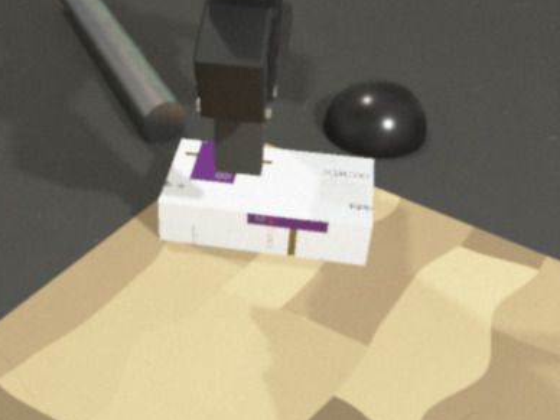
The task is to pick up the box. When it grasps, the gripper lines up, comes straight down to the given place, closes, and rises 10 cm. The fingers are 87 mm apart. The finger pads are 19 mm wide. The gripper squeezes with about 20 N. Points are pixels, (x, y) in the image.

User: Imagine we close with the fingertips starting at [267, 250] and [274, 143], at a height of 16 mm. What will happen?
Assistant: It's held firmly, and lifts cleanly.
